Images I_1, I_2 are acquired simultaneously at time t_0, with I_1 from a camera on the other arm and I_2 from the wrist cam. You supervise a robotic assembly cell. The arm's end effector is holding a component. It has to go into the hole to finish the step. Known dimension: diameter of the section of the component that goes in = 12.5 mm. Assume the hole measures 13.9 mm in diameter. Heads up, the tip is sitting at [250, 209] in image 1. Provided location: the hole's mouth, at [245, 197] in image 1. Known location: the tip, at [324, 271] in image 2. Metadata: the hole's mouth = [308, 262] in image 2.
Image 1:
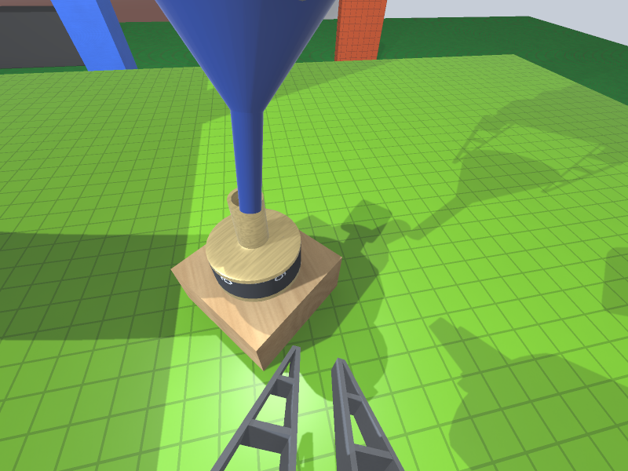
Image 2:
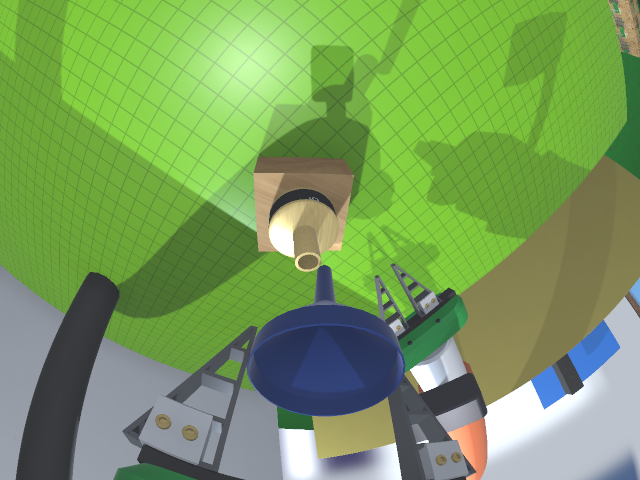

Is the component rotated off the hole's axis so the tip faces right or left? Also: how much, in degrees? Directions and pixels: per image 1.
left, 8°
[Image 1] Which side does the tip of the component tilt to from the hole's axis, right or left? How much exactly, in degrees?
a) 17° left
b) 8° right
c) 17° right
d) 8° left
d
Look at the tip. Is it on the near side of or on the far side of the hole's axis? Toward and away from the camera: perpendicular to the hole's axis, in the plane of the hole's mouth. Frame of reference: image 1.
near side
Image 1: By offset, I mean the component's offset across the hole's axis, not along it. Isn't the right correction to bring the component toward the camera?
No
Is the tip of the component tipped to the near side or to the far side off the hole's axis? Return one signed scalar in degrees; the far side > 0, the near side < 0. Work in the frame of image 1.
-17
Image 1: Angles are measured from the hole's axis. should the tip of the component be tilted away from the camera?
yes
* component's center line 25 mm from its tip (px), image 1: [248, 154]
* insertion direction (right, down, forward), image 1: [-0.02, 0.67, 0.74]
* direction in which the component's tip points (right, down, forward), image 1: [-0.08, 0.87, 0.50]
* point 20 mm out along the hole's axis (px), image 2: [311, 284]
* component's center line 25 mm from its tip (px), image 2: [324, 291]
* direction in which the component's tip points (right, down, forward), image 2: [0.01, -0.37, 0.93]
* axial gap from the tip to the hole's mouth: 3.2 mm
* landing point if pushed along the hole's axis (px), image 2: [323, 268]
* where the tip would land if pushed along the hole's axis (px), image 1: [251, 213]
